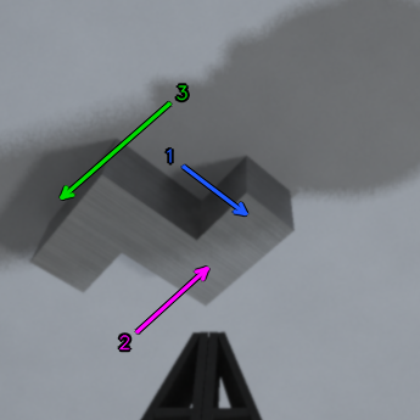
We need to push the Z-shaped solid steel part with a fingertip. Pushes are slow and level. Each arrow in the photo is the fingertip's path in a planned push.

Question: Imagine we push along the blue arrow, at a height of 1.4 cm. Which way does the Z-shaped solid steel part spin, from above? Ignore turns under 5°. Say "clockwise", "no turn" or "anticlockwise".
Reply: clockwise
